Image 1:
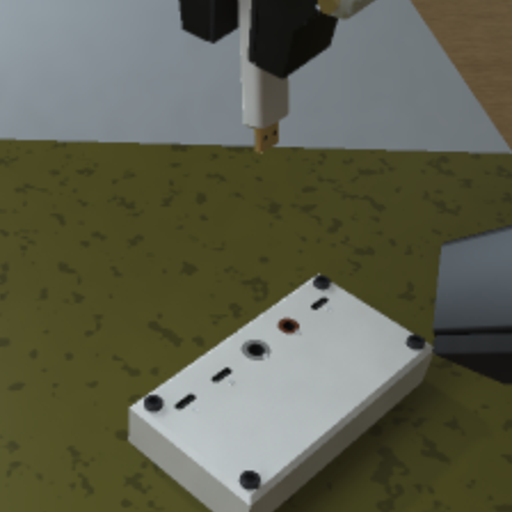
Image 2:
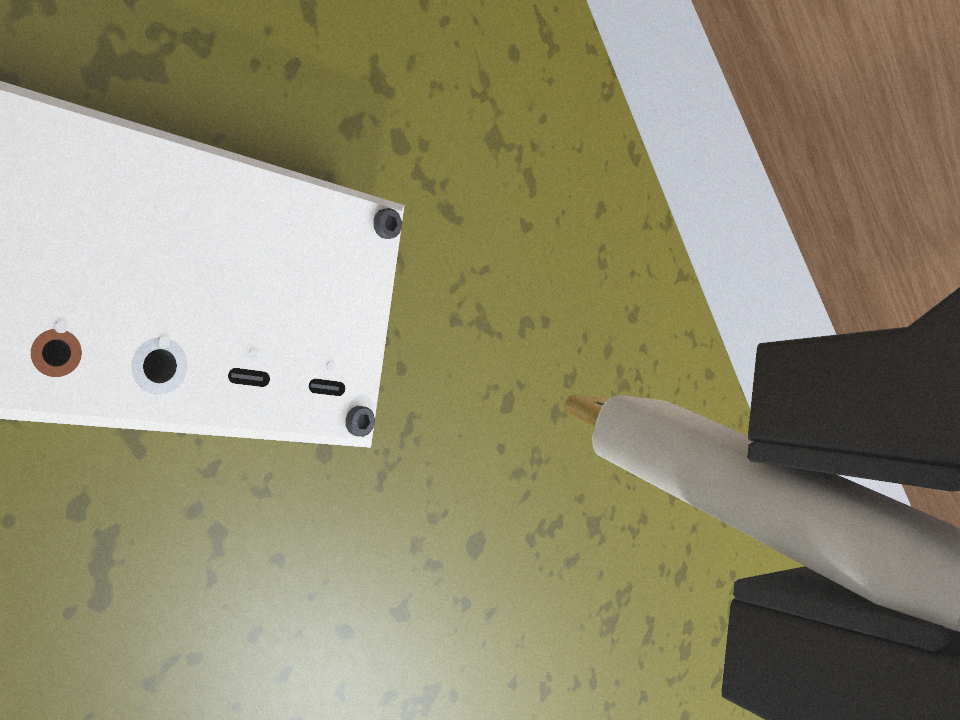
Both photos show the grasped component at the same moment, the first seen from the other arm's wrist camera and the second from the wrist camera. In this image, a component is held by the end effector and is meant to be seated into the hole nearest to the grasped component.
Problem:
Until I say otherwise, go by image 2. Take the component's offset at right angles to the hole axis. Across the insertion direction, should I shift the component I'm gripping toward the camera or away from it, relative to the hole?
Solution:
I should shift it away from the camera.
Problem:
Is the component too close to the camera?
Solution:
Yes.
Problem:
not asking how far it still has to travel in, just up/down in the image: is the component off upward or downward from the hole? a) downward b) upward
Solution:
b
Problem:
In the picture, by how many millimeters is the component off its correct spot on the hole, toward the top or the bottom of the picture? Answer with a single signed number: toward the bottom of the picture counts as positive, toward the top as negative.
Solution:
-2.5 mm
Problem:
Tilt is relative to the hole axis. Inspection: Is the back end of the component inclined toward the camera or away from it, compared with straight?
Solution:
The back end is inclined 2° toward the camera.
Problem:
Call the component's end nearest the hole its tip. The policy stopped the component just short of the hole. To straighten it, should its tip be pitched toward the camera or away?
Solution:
Its tip should be pitched toward the camera.
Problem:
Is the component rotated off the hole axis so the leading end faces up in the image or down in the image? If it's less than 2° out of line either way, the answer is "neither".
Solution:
up
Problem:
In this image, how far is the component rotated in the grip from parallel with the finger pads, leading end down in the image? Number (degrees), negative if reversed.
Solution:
-14
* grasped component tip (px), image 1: (266, 147)
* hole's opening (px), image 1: (221, 375)
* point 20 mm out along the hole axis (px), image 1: (228, 331)
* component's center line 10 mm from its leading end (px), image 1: (265, 107)
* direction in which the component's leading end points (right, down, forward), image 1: [0.11, 0.76, 0.64]
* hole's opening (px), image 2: (249, 377)
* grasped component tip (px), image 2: (588, 405)
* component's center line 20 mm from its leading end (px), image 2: (724, 471)
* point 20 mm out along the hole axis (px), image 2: (304, 385)
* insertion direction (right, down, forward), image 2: [-0.66, -0.05, 0.75]
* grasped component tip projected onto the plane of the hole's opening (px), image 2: (243, 363)
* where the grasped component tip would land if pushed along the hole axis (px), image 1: (230, 376)
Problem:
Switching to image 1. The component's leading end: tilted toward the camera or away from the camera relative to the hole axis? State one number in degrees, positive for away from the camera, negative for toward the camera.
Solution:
-10
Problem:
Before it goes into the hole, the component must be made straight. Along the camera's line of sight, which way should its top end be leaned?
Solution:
Toward the camera
